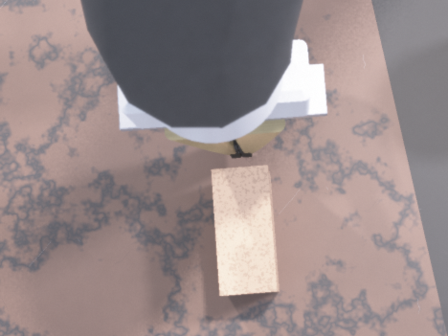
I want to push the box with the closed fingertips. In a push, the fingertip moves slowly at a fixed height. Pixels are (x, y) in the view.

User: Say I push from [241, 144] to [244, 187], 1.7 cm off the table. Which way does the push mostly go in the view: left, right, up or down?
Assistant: down

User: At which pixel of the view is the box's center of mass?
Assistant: [246, 233]

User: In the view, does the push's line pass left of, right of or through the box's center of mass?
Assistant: Through it

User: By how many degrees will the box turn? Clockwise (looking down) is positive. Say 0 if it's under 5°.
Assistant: 0
